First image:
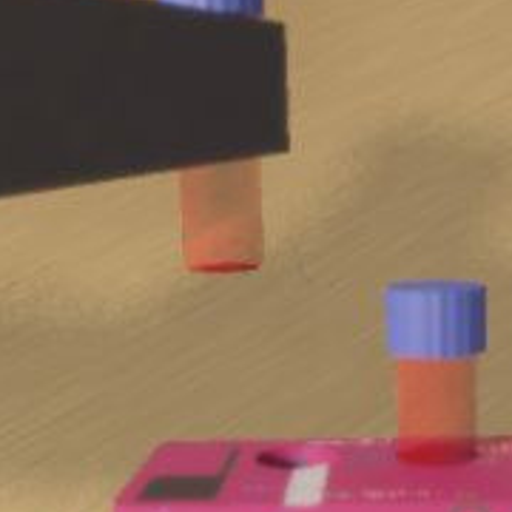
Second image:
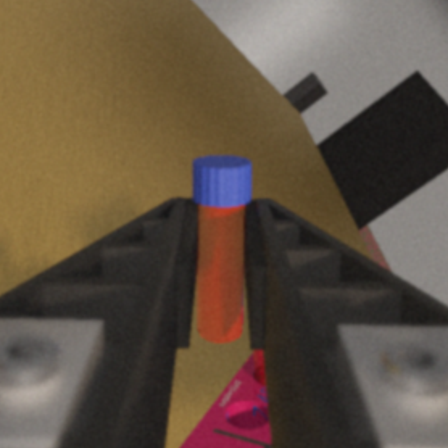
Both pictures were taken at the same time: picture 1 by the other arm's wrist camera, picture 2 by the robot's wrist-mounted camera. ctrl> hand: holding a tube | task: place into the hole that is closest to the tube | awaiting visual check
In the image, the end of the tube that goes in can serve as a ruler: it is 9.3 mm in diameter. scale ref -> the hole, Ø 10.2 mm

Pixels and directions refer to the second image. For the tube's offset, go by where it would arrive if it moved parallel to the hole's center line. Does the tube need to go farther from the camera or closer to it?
Farther from the camera, by 6 mm.
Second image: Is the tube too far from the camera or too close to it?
Too close to the camera, by 6 mm.
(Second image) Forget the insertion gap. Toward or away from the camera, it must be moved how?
Away from the camera
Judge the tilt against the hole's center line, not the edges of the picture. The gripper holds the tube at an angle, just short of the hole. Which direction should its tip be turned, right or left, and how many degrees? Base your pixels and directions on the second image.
Right, 1.7 degrees
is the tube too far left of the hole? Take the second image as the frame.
yes
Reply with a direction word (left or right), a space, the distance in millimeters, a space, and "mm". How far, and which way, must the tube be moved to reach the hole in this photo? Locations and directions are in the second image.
right 6 mm
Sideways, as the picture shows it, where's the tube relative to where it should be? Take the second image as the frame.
Too far left
